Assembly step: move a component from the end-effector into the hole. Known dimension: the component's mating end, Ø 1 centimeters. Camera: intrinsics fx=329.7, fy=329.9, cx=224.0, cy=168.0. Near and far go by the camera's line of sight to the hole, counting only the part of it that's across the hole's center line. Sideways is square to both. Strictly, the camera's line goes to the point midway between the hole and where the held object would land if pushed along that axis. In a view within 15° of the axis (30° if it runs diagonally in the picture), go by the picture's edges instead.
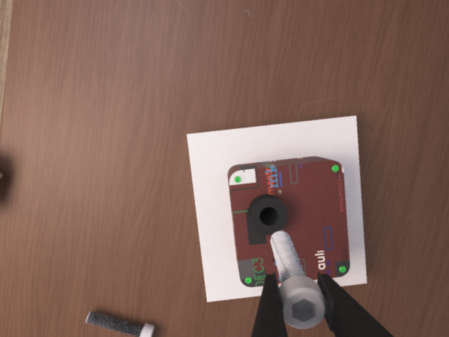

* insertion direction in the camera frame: [-0.03, -0.11, 0.99]
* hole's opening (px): (269, 216)
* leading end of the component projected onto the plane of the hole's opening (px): (267, 218)
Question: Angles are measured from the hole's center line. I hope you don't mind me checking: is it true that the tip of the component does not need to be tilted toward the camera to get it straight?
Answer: Yes
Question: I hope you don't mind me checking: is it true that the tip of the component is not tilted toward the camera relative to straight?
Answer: No
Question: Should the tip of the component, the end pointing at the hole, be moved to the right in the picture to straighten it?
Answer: No
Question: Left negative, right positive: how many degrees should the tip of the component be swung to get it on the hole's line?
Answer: -5.7°
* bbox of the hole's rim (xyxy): [259, 207, 278, 225]
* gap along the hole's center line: 39.8 mm
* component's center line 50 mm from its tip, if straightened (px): (309, 287)
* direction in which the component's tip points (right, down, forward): [0.02, -0.22, 0.98]
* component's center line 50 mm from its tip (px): (301, 303)
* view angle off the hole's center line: 17.1°
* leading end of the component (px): (280, 239)
